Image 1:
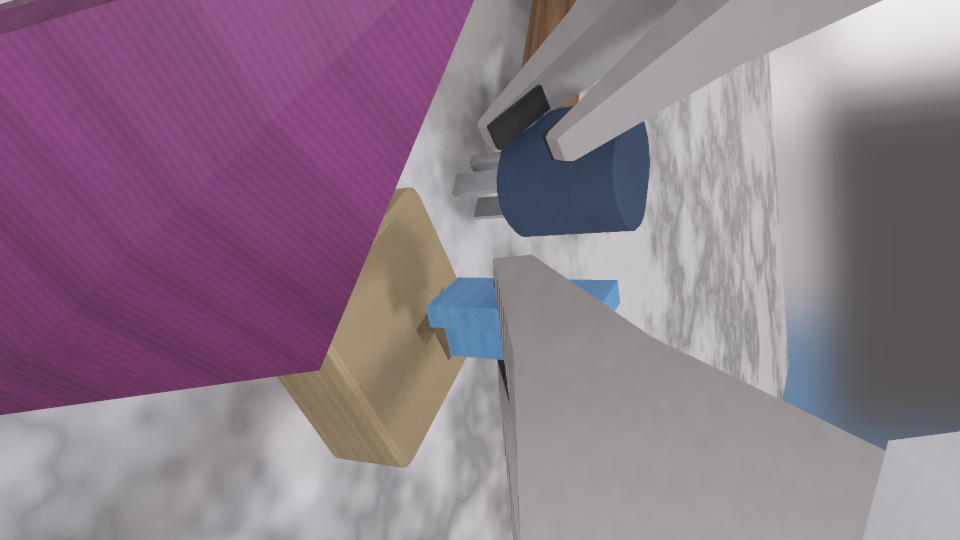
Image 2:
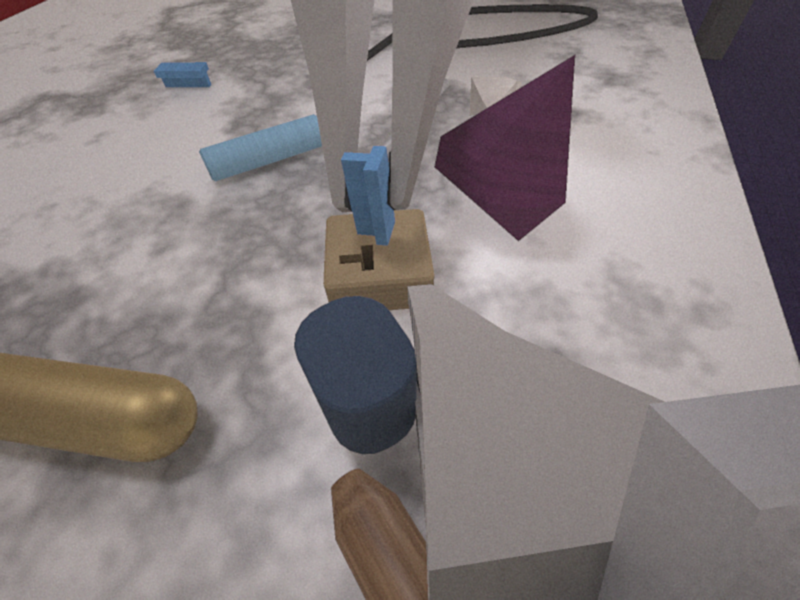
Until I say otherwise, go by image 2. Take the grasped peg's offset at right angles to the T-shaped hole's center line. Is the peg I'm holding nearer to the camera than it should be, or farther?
It's farther than it should be.
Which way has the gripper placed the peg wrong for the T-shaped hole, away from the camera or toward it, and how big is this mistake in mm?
Away from the camera, 4.9 mm.
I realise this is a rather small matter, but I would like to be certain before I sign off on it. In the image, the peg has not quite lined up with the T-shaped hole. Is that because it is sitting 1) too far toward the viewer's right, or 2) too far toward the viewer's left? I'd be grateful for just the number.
1
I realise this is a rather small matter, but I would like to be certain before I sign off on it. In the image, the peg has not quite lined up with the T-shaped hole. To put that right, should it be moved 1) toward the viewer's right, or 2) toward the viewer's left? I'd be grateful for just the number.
2
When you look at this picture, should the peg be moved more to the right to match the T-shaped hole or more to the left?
left
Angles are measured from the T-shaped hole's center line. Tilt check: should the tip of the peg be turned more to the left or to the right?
left
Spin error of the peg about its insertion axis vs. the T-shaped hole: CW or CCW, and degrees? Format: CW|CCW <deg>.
CW 16
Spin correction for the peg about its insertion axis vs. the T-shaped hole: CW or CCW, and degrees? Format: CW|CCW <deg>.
CCW 16
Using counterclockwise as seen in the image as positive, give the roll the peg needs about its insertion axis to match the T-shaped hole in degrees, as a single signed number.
16
